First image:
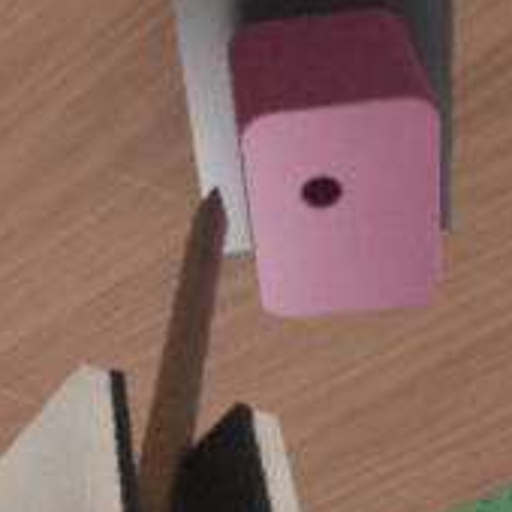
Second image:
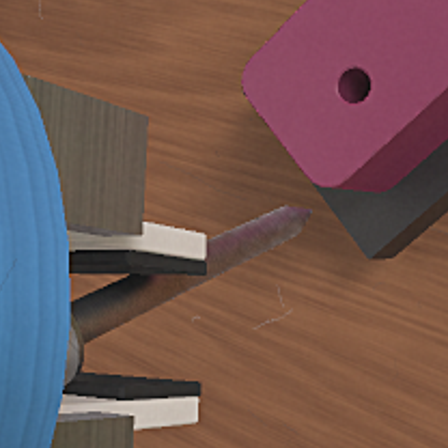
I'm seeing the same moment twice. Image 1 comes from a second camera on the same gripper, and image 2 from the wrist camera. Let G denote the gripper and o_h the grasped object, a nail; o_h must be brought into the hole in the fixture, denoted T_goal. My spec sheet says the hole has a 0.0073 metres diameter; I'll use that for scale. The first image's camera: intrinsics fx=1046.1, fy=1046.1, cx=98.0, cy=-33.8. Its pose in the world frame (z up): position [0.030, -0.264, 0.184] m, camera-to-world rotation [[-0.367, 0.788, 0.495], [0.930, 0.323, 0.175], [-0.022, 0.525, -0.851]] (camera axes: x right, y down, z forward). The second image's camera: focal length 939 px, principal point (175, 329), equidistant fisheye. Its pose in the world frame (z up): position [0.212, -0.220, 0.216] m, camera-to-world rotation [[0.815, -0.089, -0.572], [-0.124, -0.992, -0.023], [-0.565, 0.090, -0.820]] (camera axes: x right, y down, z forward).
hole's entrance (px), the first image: (321, 192)
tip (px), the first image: (216, 188)
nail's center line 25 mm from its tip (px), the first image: (196, 291)
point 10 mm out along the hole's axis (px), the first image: (330, 233)
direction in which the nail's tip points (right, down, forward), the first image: [0.21, -0.39, 0.90]
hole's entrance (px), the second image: (353, 85)
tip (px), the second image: (310, 211)
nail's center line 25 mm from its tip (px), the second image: (242, 243)
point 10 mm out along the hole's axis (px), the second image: (332, 78)
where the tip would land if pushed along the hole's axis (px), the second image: (342, 213)
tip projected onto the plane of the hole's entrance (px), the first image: (209, 127)

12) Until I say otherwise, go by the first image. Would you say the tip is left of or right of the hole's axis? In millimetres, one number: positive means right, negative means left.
-17.5

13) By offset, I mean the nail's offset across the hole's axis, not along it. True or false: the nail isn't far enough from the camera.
True

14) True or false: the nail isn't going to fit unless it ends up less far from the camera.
False

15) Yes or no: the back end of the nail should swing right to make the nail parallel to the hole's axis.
yes

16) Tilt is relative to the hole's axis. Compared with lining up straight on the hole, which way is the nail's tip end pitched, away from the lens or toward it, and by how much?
Away from the lens, 10°

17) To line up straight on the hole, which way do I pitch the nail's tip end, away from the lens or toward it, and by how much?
Toward the lens, 10°

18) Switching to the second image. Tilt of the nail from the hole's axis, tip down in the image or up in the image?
up

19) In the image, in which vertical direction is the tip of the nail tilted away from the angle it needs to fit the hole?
Up
